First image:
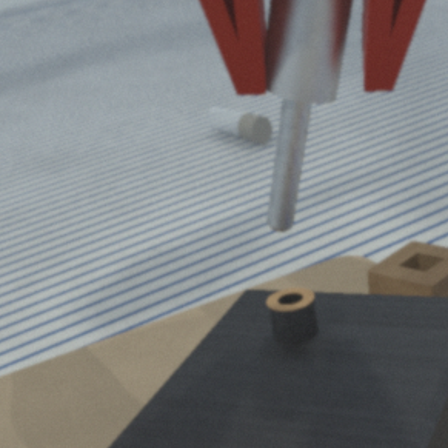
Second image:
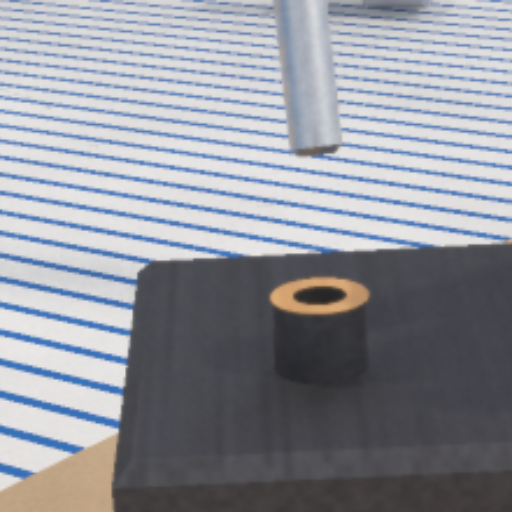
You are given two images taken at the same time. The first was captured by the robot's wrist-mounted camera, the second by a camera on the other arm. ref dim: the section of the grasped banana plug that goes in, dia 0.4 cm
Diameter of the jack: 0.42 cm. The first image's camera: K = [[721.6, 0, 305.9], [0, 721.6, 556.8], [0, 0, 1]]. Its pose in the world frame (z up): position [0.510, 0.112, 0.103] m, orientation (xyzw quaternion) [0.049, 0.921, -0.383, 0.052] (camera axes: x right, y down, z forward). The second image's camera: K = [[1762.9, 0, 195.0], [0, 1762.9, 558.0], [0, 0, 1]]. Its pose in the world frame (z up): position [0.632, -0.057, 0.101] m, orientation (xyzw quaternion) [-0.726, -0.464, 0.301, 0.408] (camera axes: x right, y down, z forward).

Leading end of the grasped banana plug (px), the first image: x=279, y=227
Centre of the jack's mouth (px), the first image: x=290, y=299
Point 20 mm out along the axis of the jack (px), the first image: x=269, y=164
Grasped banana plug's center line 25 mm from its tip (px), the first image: x=307, y=26
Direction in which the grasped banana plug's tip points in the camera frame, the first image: [-0.17, 0.67, 0.72]
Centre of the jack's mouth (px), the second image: x=319, y=295
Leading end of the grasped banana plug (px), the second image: x=317, y=155
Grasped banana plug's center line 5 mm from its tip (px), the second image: x=309, y=87
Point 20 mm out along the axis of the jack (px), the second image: x=313, y=37
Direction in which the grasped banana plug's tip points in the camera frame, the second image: [0.13, 0.97, 0.20]
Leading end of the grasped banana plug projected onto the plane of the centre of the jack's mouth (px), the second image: x=320, y=295
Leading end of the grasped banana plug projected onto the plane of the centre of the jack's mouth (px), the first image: x=290, y=299
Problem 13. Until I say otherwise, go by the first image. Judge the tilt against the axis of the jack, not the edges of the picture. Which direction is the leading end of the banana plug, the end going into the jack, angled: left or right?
left
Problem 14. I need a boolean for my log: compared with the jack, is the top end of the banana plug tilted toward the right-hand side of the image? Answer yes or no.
yes
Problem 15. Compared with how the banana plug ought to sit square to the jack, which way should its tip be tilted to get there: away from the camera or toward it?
Toward it
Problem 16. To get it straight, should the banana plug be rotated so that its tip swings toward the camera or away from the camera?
Toward the camera
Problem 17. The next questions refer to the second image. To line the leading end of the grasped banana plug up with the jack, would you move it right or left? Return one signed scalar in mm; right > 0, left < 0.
0
